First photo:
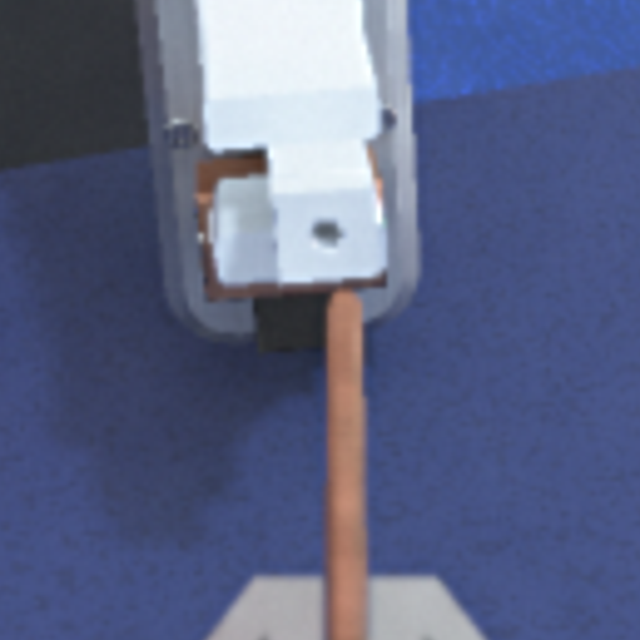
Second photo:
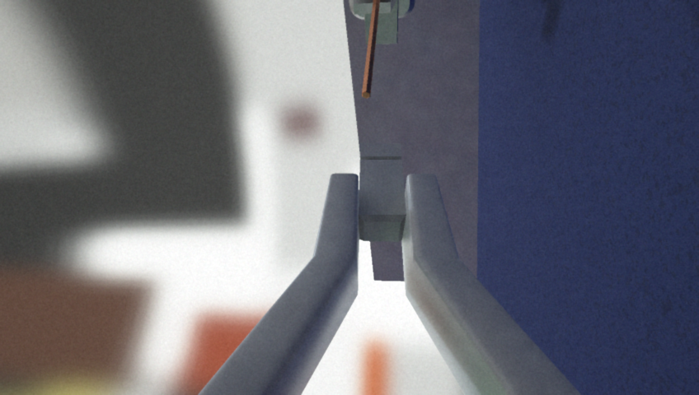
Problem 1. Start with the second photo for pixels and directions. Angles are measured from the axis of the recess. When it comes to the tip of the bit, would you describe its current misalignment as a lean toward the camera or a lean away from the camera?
Away

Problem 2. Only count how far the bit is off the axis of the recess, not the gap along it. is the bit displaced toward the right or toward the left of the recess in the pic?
toward the left

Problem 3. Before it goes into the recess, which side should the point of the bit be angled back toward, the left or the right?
It should be angled back toward the right.

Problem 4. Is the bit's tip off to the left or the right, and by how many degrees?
The left, 4°
